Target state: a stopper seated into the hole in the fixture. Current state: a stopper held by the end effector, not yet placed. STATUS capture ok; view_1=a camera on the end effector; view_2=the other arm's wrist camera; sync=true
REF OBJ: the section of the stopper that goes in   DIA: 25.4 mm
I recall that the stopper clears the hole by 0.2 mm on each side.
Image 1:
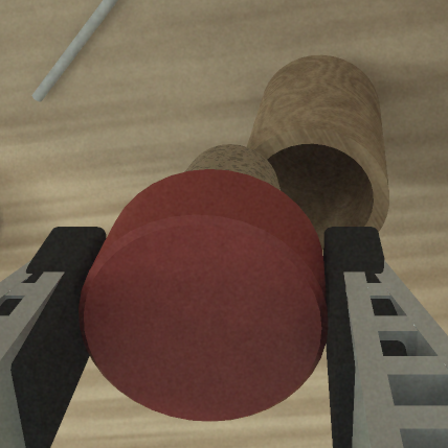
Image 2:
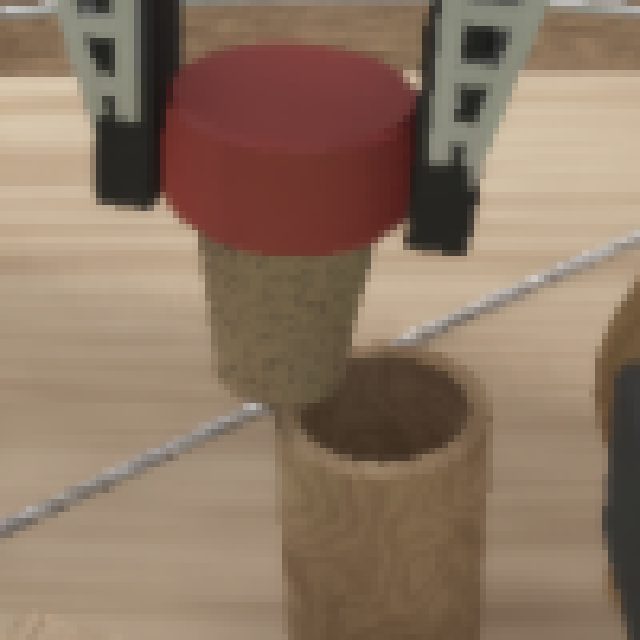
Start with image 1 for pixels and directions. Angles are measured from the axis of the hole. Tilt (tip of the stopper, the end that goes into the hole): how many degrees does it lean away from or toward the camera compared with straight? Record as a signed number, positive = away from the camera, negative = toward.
4°

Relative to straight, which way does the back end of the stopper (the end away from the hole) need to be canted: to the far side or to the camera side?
Far side

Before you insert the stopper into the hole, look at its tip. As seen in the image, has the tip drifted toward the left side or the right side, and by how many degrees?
The left side, 3 degrees

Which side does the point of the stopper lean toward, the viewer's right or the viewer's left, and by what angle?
The viewer's left, 3°

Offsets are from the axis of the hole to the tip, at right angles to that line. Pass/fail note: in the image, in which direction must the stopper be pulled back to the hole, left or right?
Right

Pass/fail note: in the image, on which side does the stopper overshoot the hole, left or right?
Left

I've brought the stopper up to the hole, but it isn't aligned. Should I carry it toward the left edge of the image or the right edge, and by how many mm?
The right edge, 16.7 mm
